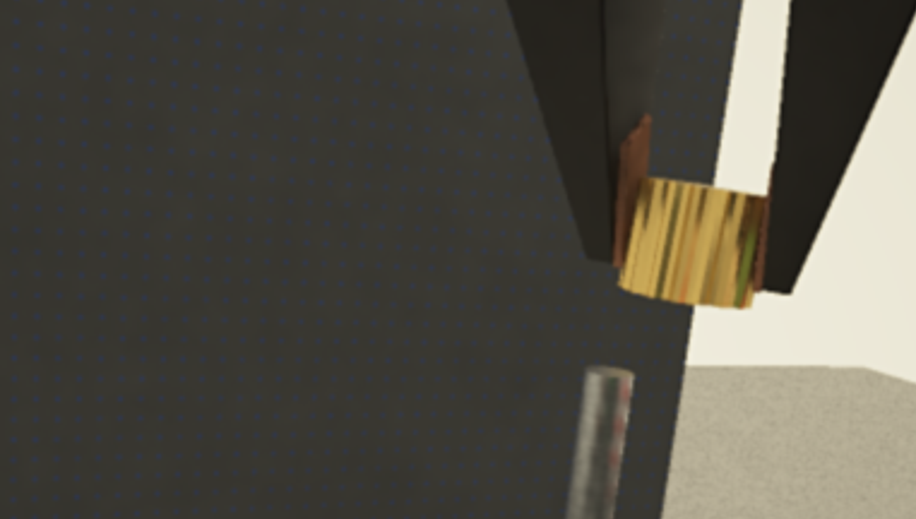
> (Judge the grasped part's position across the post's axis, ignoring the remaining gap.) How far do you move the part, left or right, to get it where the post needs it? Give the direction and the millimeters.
8.6 mm left

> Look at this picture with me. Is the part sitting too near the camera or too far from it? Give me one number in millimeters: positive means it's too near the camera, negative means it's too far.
-30.9 mm

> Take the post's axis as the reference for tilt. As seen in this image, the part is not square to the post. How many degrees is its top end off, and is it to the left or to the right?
2.6 degrees, to the right

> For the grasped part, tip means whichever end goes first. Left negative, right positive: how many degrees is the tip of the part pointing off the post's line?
-2.6°

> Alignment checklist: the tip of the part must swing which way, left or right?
right
